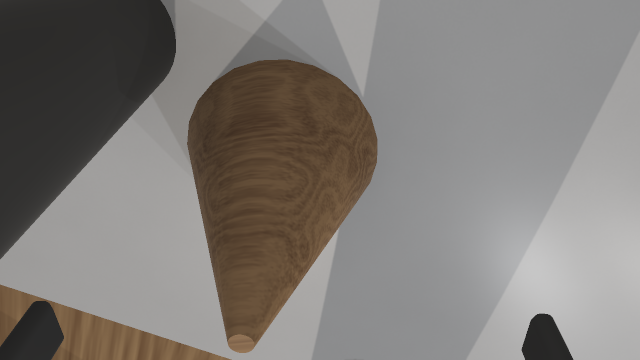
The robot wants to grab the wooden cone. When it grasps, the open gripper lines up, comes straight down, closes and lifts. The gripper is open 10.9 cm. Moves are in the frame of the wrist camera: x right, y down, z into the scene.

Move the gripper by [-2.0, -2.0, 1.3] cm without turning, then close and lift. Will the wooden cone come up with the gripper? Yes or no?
Yes
